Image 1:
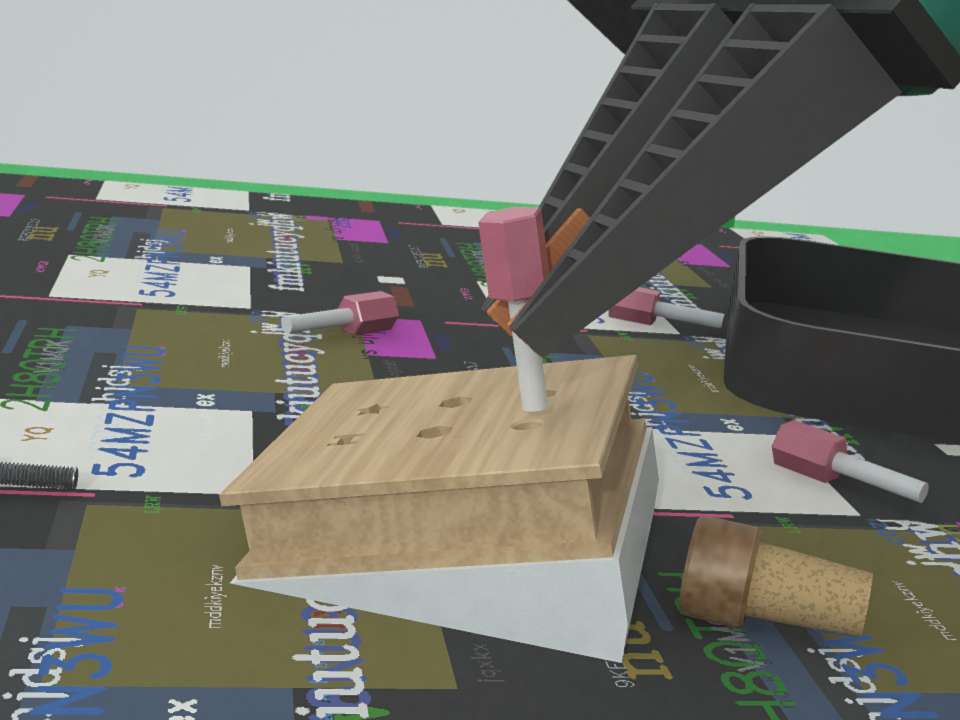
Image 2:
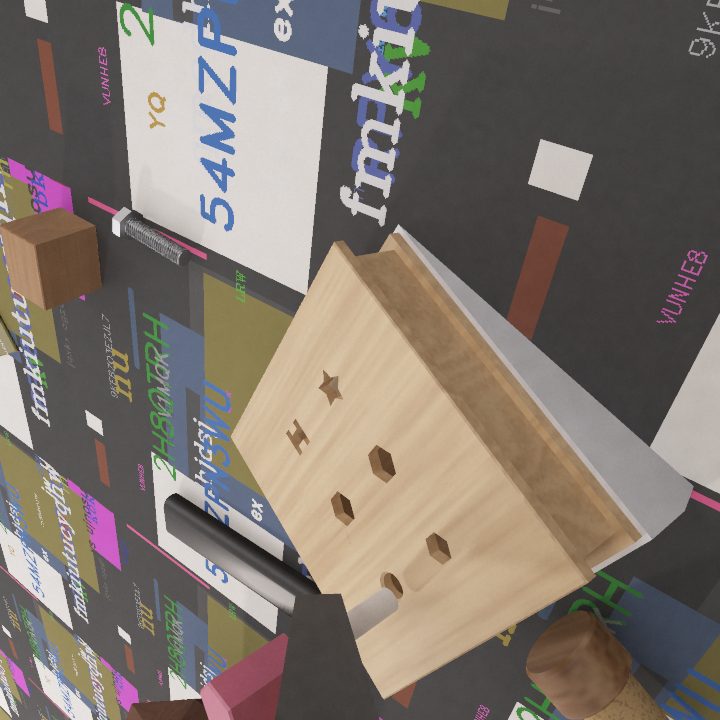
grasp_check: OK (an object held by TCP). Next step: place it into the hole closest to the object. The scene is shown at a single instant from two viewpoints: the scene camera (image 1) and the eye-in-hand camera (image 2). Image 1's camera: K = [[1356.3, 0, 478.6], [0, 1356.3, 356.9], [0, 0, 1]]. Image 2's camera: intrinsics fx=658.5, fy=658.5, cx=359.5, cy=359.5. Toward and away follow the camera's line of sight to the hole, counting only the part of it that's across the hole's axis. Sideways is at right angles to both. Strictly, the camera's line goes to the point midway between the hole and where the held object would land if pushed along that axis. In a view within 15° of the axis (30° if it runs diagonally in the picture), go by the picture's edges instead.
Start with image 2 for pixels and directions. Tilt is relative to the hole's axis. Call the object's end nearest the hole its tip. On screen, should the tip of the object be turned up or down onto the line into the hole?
down

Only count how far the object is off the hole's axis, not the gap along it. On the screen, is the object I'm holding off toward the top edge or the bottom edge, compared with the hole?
bottom

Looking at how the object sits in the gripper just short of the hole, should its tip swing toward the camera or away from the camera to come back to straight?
Its tip should swing 2° away from the camera.

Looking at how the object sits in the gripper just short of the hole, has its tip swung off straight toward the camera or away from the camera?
Its tip has swung 2° toward the camera.

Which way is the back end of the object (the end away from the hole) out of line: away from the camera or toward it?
Away from the camera

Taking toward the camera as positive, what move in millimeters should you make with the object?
-1.8 mm
